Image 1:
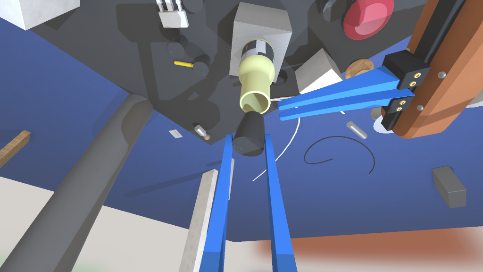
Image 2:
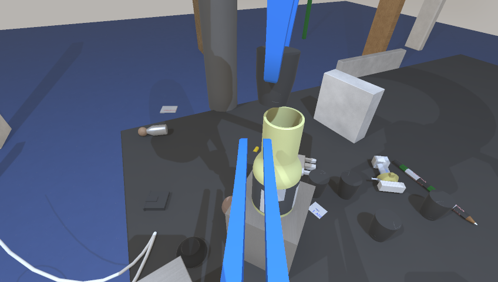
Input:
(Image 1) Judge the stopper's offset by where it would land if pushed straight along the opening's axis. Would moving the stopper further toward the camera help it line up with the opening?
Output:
Yes

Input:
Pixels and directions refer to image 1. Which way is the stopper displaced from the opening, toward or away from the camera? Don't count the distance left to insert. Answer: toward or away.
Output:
away

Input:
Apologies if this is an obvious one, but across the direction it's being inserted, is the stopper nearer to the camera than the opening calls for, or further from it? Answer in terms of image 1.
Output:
further

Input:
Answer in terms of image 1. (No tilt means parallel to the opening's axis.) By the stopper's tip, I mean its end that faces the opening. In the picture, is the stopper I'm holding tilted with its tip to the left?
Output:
No
